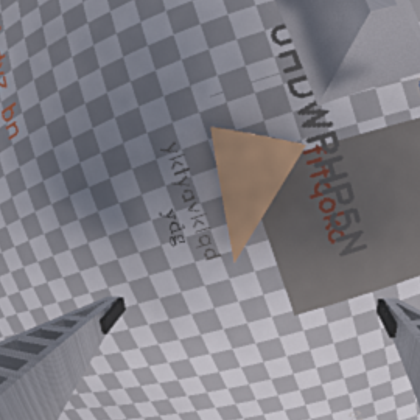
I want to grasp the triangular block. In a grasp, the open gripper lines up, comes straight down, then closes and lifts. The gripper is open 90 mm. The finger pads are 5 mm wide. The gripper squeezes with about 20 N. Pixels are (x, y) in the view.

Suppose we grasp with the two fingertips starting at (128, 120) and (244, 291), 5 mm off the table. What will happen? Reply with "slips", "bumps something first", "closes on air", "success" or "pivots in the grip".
closes on air
